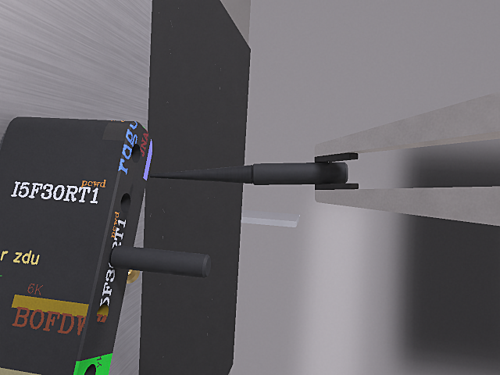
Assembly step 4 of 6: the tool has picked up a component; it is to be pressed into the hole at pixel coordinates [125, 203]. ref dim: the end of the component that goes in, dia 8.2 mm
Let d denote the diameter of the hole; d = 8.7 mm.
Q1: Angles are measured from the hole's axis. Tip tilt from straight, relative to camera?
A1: 5° toward the camera.
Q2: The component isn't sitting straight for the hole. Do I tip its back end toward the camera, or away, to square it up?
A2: Toward
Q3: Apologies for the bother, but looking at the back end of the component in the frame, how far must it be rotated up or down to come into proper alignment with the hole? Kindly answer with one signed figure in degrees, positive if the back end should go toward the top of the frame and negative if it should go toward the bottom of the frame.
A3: -5°
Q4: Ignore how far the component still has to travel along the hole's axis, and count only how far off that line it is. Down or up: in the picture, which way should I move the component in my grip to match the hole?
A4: down
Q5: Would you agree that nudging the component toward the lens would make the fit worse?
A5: No
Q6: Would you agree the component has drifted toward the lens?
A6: No
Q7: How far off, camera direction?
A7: 7 mm too far from the camera.
